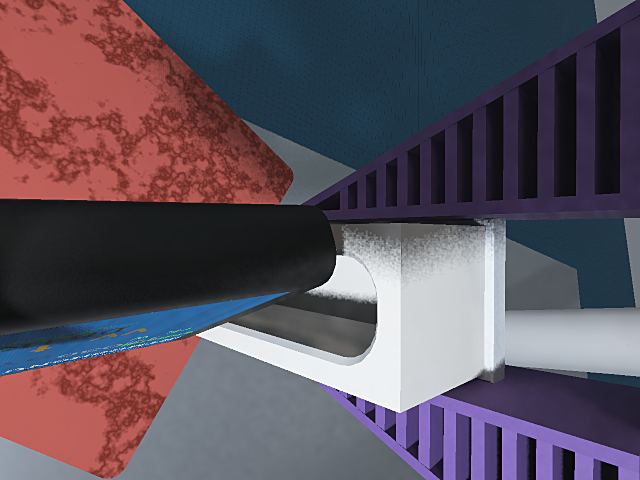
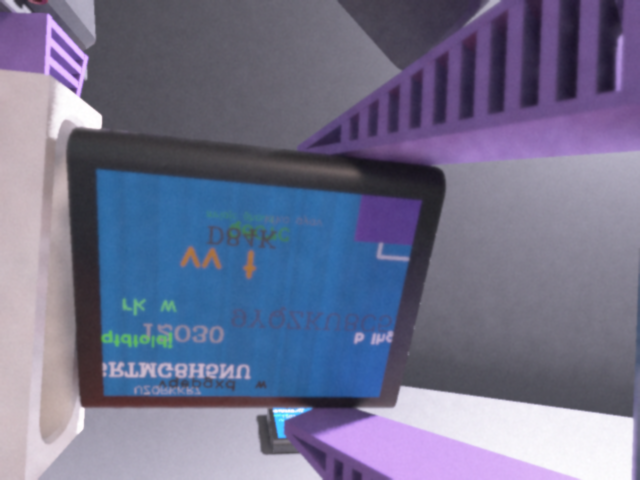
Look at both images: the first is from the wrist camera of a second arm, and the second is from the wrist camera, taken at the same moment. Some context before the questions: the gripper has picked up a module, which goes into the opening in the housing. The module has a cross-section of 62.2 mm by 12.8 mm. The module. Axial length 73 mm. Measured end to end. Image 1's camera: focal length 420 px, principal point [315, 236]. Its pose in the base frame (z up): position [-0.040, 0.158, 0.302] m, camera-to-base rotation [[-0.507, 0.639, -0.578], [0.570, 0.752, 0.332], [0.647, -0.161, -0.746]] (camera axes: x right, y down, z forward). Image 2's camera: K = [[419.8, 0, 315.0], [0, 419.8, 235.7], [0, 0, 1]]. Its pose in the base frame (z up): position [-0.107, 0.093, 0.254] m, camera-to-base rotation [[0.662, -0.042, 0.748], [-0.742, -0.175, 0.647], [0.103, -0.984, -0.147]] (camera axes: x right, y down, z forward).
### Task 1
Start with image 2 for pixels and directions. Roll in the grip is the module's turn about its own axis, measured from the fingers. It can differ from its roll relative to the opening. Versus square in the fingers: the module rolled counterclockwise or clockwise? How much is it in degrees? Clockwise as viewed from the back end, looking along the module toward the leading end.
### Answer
counterclockwise, 19°

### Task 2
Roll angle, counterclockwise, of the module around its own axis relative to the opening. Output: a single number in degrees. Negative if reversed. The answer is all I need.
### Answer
19

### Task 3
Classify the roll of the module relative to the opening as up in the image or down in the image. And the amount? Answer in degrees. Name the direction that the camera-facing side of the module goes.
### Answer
down, 19°

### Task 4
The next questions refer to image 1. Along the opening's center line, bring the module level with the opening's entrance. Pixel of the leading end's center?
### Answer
[248, 285]

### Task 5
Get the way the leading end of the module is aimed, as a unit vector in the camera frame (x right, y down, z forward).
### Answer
[0.75, -0.03, 0.66]

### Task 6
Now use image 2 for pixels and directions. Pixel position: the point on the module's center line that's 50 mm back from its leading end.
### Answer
[318, 290]

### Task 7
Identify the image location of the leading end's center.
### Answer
[85, 277]

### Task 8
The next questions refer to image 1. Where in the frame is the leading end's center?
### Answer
[232, 286]

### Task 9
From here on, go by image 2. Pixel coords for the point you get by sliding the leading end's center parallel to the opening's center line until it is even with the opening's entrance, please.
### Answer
[66, 277]

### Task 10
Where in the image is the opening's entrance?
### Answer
[68, 276]

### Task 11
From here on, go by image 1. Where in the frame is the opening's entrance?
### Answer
[248, 290]

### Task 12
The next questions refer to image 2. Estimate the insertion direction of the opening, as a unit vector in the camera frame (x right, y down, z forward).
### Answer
[-0.99, -0.05, -0.15]

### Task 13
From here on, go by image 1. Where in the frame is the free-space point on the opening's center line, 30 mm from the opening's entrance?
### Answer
[86, 307]

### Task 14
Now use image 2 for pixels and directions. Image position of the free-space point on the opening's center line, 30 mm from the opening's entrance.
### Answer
[213, 281]

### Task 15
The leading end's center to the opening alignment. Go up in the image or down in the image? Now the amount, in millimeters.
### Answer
up, 0.1 mm

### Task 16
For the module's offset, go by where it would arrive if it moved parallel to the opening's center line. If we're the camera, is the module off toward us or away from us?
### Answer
toward us

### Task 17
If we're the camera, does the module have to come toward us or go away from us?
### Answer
away from us

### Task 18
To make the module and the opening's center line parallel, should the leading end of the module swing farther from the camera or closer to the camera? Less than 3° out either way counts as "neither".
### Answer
neither

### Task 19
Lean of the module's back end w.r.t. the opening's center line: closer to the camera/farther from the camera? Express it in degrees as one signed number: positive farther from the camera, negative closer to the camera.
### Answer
2
